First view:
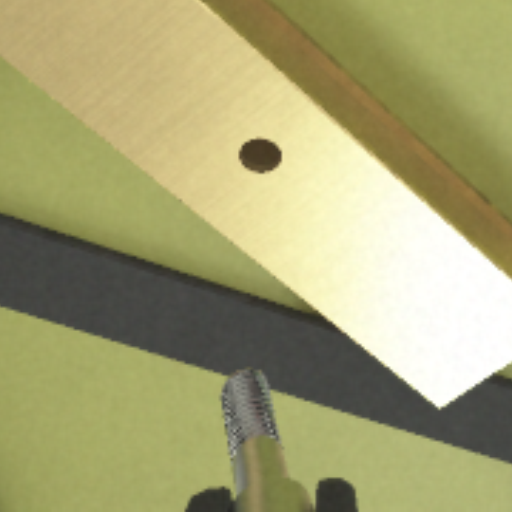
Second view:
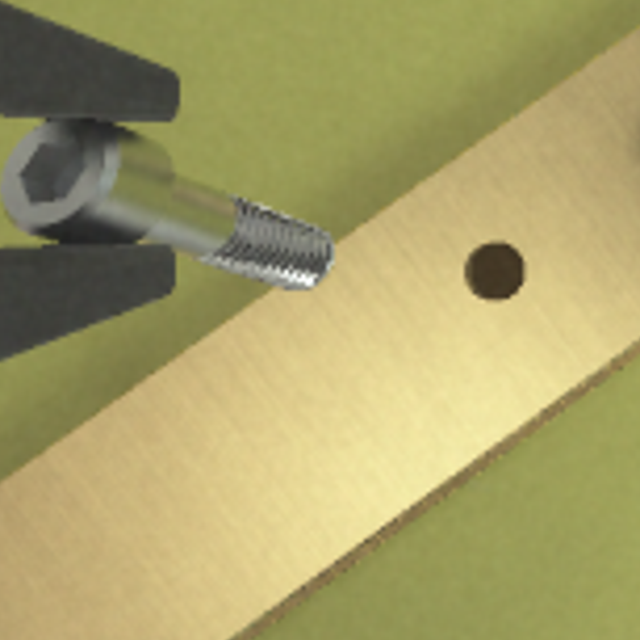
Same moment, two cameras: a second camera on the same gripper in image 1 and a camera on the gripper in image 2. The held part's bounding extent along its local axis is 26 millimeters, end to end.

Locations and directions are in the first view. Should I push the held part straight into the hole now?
Not yet. Swing the held part's back end 13 degrees to the left and 17 degrees further from the camera, pivoting on its tip. Shift the held part 3 mm to the left and 1 mm further from the camera. Then slide it straight in.
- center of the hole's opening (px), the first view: [260, 155]
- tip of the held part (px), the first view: [244, 389]
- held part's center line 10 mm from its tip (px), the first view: [255, 447]
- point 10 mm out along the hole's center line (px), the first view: [252, 198]
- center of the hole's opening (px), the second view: [495, 271]
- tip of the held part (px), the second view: [306, 259]
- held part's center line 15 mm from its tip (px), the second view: [174, 213]
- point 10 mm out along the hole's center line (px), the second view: [460, 276]
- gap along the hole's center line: 44 mm
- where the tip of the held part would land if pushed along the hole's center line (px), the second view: [496, 241]
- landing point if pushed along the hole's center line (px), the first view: [282, 154]
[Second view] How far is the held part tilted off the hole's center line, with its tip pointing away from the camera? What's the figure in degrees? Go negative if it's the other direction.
-10
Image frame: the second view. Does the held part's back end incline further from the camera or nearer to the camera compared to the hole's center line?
further
